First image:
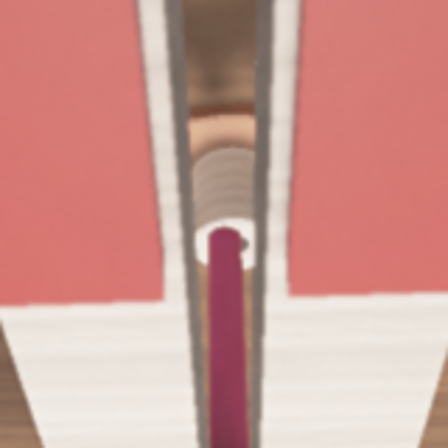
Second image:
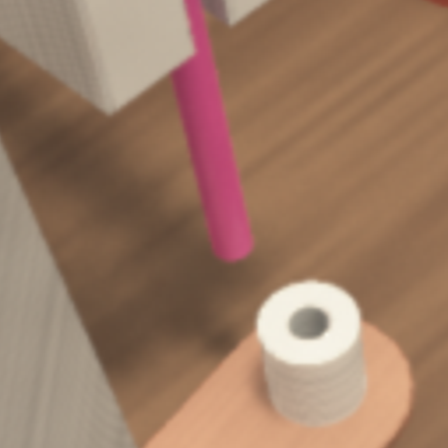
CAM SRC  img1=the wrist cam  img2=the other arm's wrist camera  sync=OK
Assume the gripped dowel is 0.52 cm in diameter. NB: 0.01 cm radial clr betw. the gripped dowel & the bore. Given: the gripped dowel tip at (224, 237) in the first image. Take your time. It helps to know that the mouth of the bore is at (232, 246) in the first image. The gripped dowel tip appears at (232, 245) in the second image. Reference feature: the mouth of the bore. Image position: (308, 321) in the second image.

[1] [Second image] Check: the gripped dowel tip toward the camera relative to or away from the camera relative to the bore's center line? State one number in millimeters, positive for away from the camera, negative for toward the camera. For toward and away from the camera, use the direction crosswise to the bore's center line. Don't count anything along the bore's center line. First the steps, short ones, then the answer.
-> The second image: tip at (232, 245), bore at (308, 321)
The first image: tip at (224, 237), bore at (232, 246)
Let g be the gap along the axis, d the offset away from the second image's camera, and s the offset to the right in the second image
s ≈ -7.8 mm
In the second image it looks 10.9 mm out along the axis: 0.6 g + 0.8 d + 0.02 s = 10.9
In the first image it looks -1.4 mm out along the axis: 0.79 g - 0.49 d + 0.36 s = -1.4
Solving: g = 7.1 mm, d = 8.5 mm
Answer: 8.5
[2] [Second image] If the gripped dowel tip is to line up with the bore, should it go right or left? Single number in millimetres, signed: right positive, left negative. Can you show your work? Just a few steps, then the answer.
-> Tip at (232, 245), bore at (308, 321)
Gap along the axis ≈ 7.1 mm
Pushed straight in, it lands at (239, 279)
Its miss has a component of 60.9 px left
Scale that way ≈ 7.8 px/mm
Offset = 60.9 / 7.8 = 7.8 mm
Answer: 7.8
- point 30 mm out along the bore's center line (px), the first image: (236, 411)
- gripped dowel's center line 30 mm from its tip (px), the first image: (228, 412)
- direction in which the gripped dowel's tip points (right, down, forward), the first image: [0.02, -0.86, 0.51]
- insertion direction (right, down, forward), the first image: [0.02, -0.88, 0.47]
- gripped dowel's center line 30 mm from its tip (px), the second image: (192, 72)
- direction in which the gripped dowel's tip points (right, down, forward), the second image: [0.06, 0.55, 0.83]
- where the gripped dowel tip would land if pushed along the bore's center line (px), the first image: (223, 199)
